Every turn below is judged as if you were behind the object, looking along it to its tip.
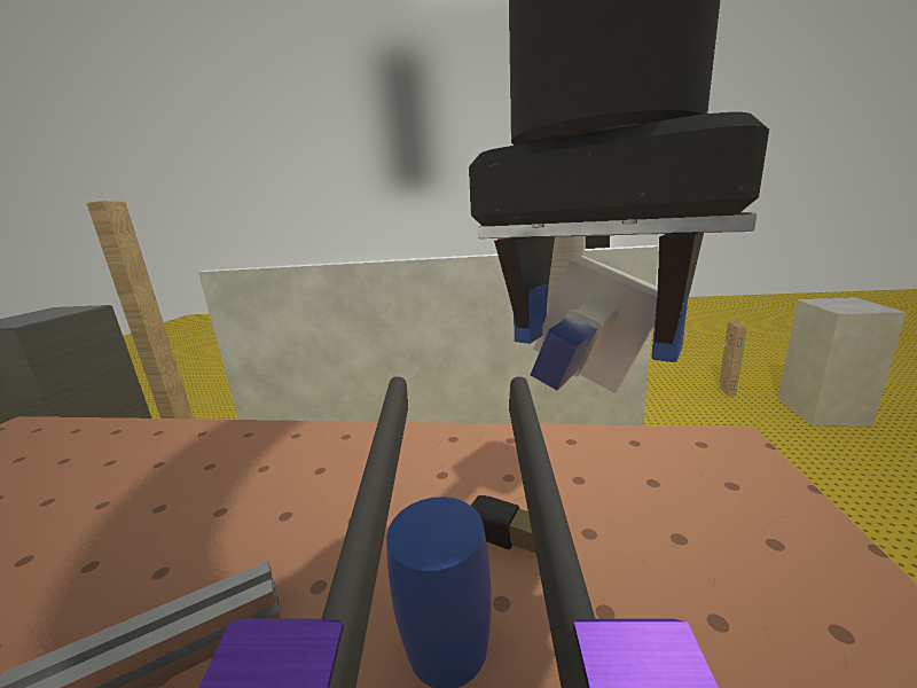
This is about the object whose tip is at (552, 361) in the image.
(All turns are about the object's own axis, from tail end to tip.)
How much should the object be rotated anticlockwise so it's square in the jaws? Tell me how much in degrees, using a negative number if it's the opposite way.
-22
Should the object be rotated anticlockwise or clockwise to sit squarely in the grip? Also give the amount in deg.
Clockwise, 22 degrees
